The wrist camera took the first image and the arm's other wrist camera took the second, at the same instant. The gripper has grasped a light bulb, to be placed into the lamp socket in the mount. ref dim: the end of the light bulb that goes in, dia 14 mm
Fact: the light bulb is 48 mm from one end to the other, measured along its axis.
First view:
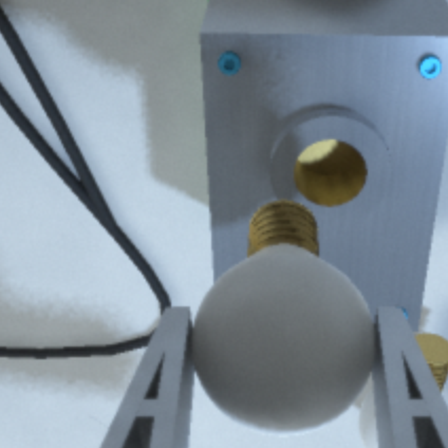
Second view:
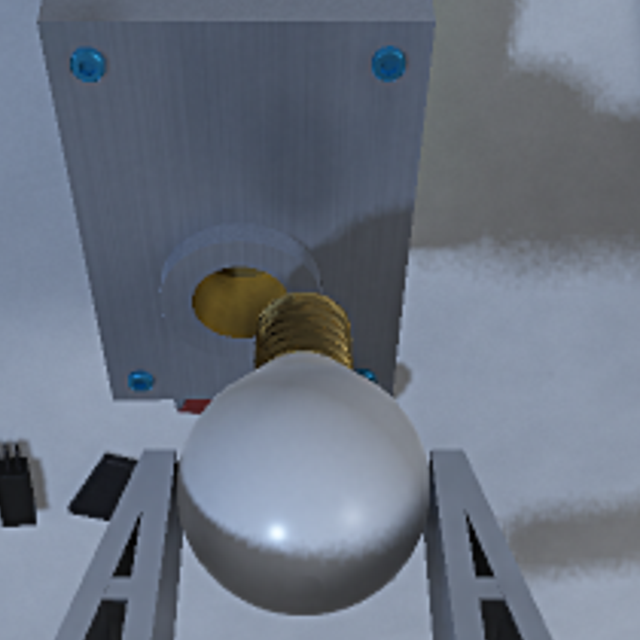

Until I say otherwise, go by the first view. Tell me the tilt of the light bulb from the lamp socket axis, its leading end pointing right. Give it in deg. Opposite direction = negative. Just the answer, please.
-1
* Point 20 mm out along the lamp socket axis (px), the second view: (239, 401)

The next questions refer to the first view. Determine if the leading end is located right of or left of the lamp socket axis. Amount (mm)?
Left, 9.6 mm

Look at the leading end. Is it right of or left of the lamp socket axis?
Left
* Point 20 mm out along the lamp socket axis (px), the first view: (333, 224)
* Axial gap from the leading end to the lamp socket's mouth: 11.2 mm
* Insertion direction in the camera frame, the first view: [0.02, -0.65, 0.76]
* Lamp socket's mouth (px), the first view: (330, 174)
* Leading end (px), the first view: (283, 226)

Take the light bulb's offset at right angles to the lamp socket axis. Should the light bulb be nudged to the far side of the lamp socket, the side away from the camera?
No

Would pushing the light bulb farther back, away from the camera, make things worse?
Yes
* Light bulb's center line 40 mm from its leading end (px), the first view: (283, 377)
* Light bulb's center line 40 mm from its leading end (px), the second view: (303, 535)
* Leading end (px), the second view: (303, 328)
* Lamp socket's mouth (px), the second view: (241, 303)
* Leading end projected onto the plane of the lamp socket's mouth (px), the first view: (284, 198)
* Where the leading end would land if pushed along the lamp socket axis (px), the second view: (301, 275)
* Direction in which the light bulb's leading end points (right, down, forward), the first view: [0.00, -0.74, 0.67]

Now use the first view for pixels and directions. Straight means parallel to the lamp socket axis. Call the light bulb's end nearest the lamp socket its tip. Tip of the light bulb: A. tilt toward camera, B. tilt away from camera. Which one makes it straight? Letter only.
B

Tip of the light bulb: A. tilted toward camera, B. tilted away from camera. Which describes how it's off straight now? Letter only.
A

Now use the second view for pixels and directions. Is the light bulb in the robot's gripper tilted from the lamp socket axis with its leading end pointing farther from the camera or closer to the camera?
Farther

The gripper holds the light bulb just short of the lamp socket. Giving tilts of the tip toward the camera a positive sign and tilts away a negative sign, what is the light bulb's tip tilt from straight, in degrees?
-7°

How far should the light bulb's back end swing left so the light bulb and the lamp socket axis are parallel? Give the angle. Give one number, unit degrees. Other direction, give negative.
-1
